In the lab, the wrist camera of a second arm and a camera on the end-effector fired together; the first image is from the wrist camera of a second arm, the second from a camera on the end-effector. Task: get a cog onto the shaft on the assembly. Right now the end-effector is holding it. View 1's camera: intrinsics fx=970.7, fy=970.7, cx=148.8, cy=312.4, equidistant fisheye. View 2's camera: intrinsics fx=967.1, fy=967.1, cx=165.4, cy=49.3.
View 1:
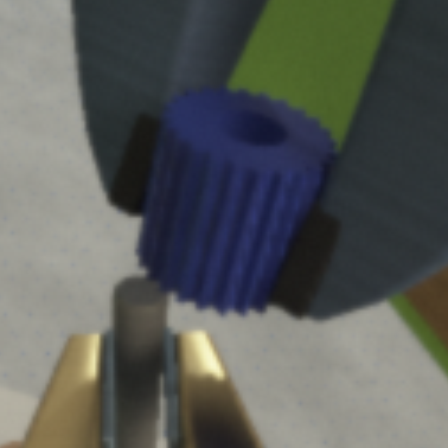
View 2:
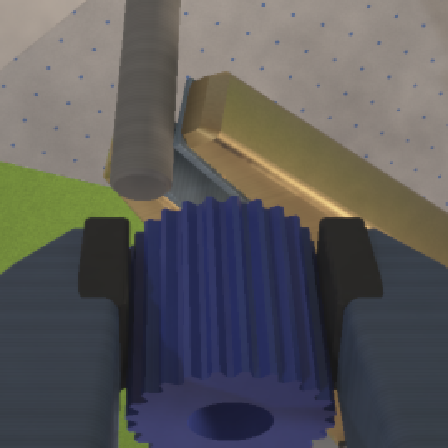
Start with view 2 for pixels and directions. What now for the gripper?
Swing the cog's tail end 3° left and 8° away from the camera, pivoting on its leading end. Move the cog 11.4 mm left and 3.0 mm away from the camera. Then push it straight on.
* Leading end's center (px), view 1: [216, 263]
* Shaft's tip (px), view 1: [141, 290]
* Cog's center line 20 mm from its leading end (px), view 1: [247, 145]
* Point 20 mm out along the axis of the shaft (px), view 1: [146, 187]
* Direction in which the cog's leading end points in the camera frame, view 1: [-0.17, 0.76, 0.62]
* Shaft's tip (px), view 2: [140, 188]
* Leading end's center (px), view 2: [222, 251]
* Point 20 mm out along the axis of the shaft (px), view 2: [130, 326]
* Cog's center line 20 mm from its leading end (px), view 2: [229, 398]
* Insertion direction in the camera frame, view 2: [0.05, -0.79, 0.61]
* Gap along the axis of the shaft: 10.5 mm
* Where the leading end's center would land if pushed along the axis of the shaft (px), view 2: [223, 181]
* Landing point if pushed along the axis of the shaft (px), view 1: [210, 315]
